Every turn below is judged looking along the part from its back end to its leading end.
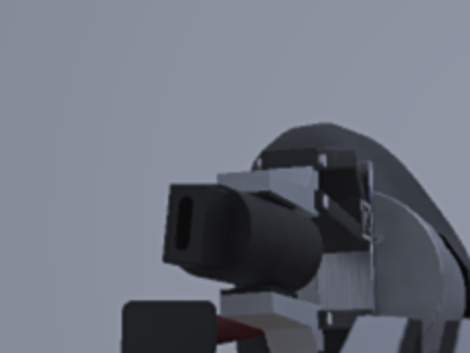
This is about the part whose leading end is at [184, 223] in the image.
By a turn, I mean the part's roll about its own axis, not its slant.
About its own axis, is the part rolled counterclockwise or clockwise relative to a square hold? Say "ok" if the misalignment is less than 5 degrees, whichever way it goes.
Counterclockwise

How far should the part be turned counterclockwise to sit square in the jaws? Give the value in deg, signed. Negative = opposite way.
-7
